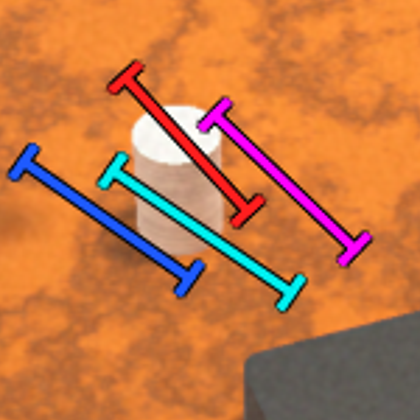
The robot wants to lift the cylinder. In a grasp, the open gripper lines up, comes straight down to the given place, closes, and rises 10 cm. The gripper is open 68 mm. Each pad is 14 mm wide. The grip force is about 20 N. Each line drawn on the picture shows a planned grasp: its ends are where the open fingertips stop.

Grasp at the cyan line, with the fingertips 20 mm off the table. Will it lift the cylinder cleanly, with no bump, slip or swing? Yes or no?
No
